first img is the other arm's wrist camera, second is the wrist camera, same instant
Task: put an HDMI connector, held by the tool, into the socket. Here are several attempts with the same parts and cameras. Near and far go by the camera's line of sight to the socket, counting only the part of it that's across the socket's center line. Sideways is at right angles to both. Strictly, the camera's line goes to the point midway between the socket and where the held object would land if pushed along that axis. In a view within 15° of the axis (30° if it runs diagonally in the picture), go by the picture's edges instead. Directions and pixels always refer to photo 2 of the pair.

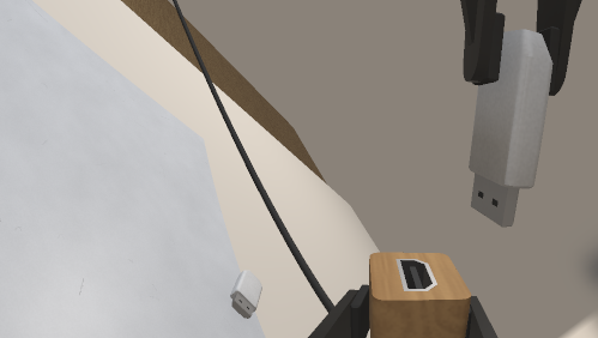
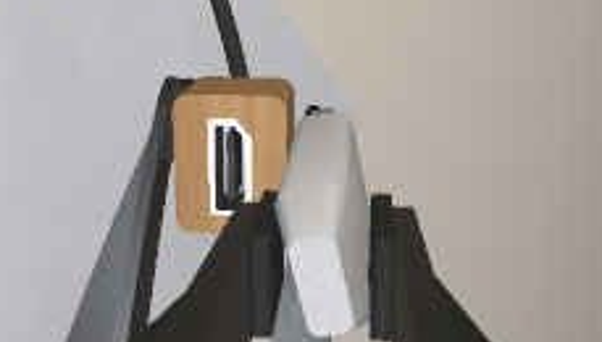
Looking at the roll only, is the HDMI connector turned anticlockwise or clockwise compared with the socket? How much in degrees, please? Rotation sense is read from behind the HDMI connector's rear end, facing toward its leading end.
13° anticlockwise
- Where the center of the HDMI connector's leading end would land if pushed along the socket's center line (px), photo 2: (338, 132)
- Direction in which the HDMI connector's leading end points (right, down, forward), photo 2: [-0.03, -0.36, 0.93]

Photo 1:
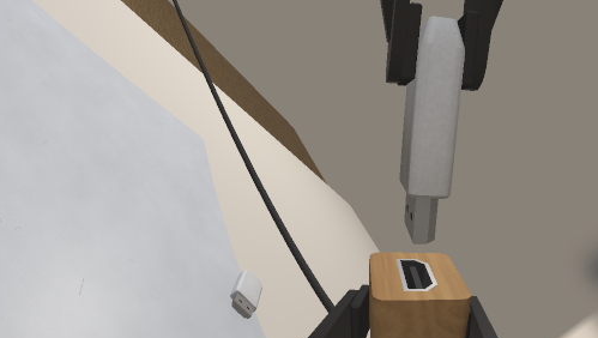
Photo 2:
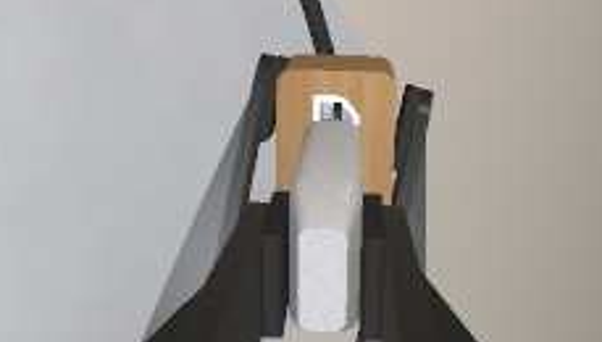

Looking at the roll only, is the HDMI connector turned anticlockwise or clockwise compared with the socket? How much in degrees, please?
0°
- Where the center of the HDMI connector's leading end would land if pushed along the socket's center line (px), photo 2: (335, 147)
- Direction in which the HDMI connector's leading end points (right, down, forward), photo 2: [-0.04, -0.31, 0.95]

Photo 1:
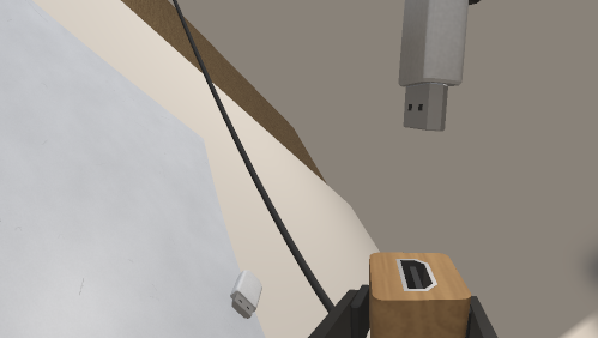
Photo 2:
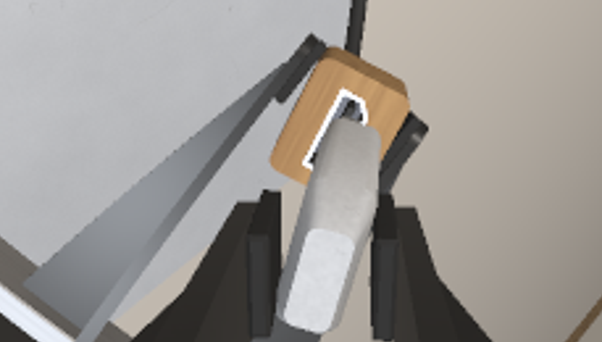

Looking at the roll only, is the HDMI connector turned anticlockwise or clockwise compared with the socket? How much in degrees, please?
11° anticlockwise
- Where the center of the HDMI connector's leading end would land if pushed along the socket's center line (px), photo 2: (349, 116)
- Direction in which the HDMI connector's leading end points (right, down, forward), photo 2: [0.00, -0.31, 0.95]

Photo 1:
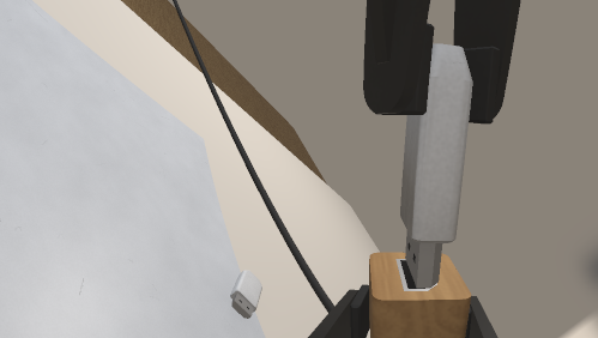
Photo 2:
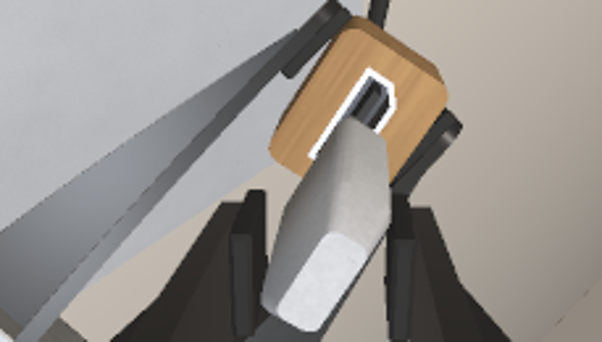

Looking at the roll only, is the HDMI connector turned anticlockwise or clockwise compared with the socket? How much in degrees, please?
2° anticlockwise
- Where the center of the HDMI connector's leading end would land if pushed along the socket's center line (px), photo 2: (337, 154)
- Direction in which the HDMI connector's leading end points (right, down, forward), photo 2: [-0.03, -0.32, 0.95]

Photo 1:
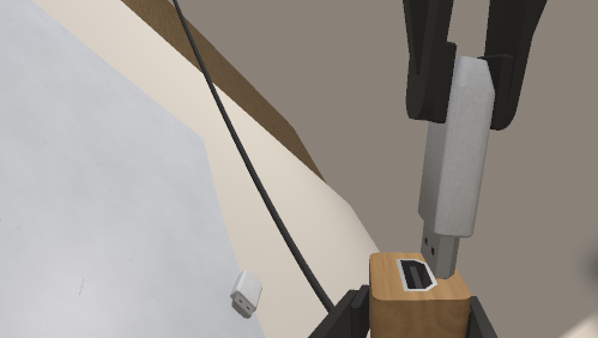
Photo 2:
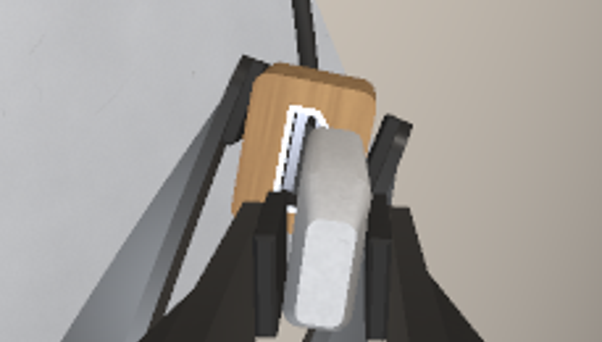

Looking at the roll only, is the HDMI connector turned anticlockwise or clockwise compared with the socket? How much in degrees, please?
3° anticlockwise
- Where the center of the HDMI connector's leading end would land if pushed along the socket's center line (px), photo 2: (328, 171)
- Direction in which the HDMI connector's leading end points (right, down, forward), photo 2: [-0.07, -0.25, 0.97]

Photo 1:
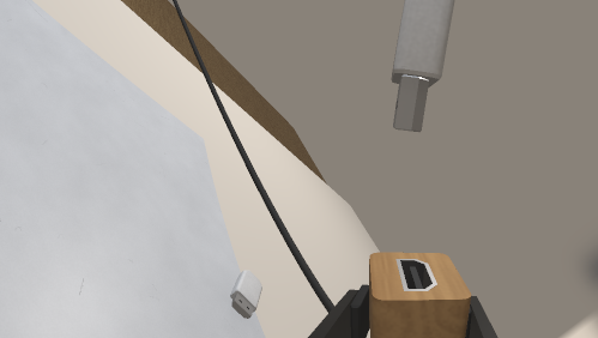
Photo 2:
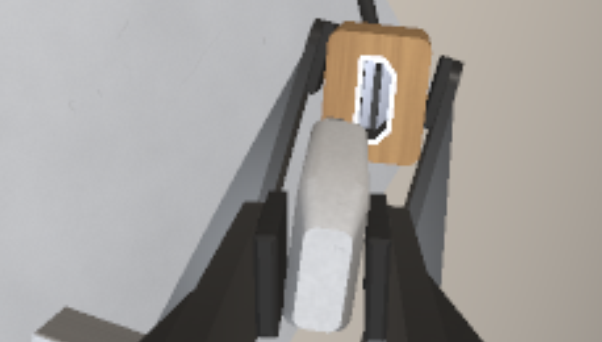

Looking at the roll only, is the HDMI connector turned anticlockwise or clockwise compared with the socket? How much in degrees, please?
3° clockwise
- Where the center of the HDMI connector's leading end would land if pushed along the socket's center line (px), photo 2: (348, 118)
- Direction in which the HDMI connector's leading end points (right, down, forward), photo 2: [-0.04, -0.31, 0.95]
